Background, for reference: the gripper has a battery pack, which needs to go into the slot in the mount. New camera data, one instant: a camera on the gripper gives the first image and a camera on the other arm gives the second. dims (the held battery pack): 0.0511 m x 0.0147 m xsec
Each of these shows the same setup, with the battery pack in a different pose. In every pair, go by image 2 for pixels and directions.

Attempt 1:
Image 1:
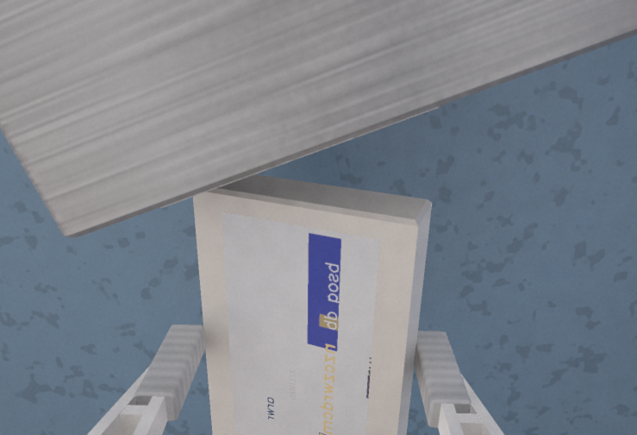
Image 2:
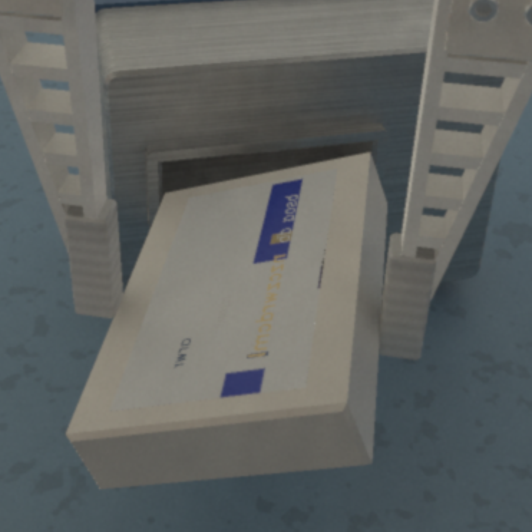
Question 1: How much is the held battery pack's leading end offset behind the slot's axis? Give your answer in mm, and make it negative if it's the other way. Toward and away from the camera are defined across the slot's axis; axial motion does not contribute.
-2.8
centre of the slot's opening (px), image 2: [269, 182]
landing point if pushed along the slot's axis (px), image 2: [265, 174]
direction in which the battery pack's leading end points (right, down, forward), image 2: [0.16, -0.52, 0.84]

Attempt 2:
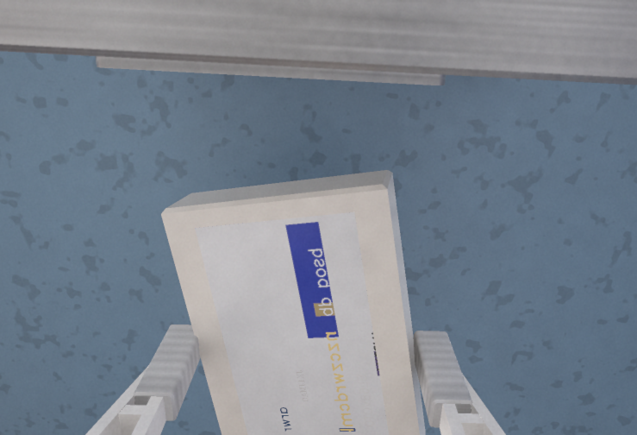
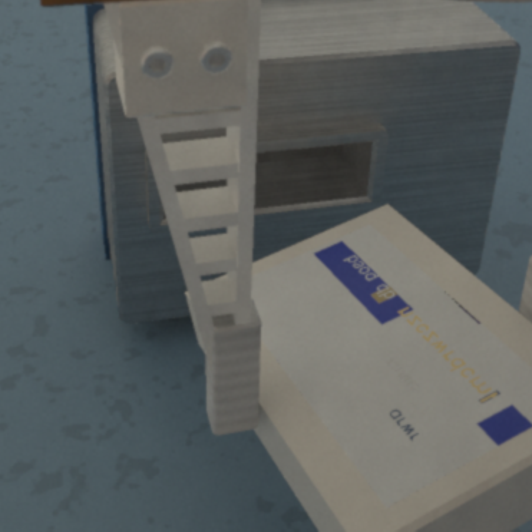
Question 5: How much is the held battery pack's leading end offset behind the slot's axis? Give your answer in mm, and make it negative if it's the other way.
+5.6
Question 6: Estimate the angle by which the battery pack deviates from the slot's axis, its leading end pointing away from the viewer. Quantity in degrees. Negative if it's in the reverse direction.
+1
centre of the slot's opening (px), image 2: [269, 182]
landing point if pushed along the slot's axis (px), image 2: [266, 203]
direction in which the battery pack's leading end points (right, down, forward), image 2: [-0.42, -0.38, 0.83]

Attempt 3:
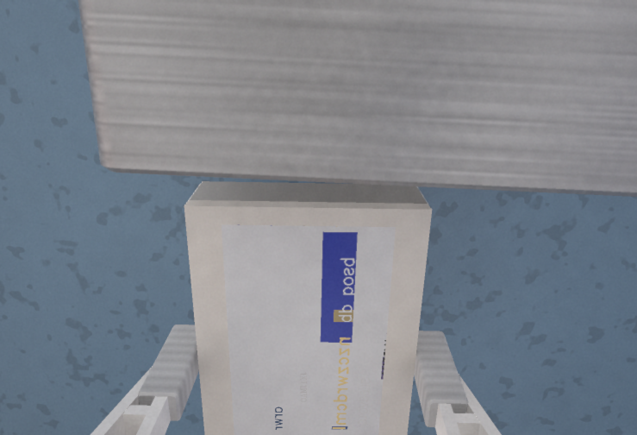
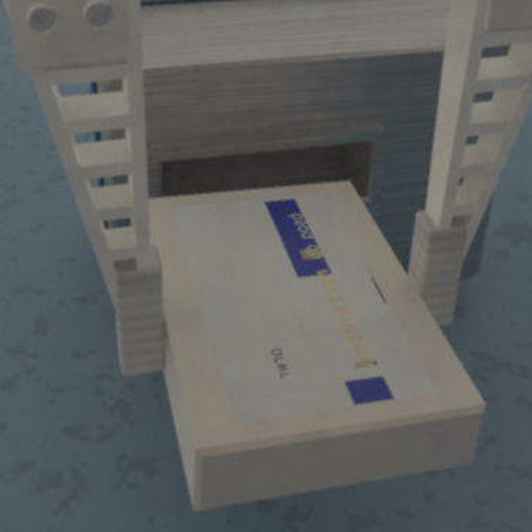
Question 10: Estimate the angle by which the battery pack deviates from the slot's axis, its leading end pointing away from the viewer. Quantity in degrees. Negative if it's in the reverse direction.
0
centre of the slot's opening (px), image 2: [269, 182]
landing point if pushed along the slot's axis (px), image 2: [236, 191]
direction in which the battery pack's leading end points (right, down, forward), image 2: [-0.24, -0.48, 0.84]

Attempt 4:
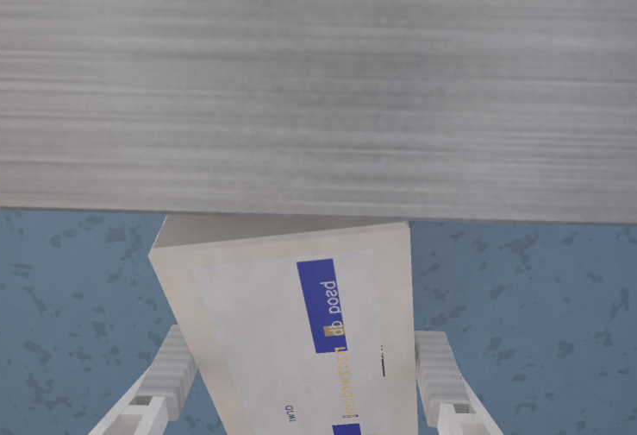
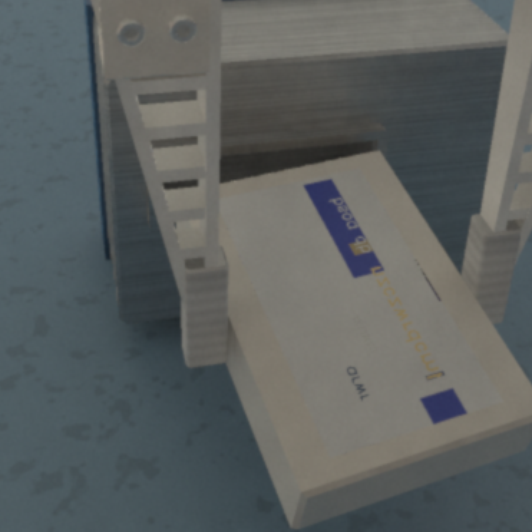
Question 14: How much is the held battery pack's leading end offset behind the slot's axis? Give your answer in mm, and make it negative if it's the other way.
-2.5
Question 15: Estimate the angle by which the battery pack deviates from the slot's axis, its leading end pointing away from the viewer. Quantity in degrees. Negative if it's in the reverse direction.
-16
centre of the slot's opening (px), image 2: [269, 182]
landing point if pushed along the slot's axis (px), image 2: [270, 173]
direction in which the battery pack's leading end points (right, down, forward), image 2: [-0.35, -0.66, 0.66]
